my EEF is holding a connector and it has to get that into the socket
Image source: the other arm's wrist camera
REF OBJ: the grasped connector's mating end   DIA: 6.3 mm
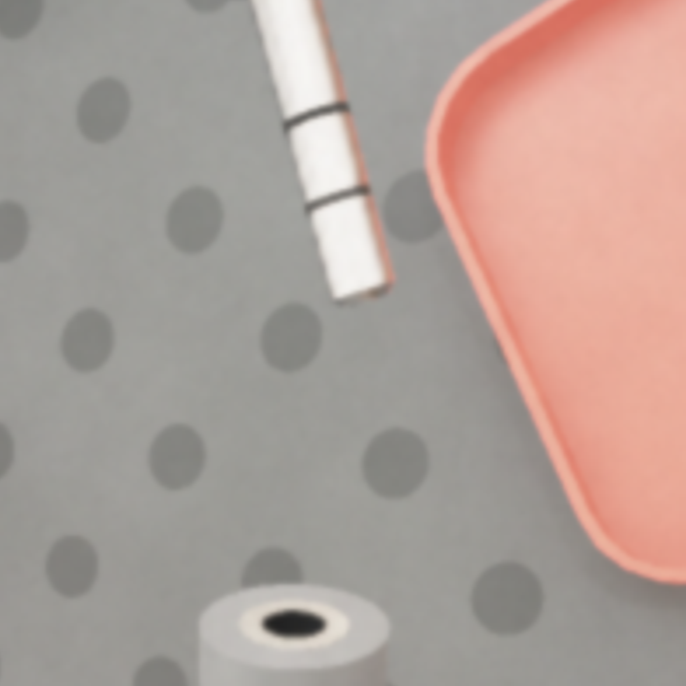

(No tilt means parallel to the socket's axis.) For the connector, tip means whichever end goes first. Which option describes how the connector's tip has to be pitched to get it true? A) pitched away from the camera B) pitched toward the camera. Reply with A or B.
A
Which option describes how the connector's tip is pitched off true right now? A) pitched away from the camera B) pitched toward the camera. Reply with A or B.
B
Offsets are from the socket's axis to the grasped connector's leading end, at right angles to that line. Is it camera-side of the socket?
No.
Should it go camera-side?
Yes.
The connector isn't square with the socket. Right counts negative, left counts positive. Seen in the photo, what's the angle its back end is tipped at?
17°
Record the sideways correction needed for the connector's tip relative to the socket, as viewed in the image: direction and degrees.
Left, 17°
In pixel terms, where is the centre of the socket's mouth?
[294, 624]
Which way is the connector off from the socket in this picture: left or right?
right
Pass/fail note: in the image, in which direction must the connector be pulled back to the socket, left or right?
Left
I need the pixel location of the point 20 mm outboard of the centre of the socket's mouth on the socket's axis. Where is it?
[297, 433]
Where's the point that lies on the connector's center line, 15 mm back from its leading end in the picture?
[322, 141]
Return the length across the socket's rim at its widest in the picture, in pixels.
67
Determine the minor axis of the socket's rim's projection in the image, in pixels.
30
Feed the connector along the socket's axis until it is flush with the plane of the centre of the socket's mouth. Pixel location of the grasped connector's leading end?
[353, 592]
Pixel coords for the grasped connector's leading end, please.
[365, 301]
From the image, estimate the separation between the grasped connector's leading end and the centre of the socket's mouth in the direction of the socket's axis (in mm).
30.6
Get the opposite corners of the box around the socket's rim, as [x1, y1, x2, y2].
[260, 609, 327, 639]
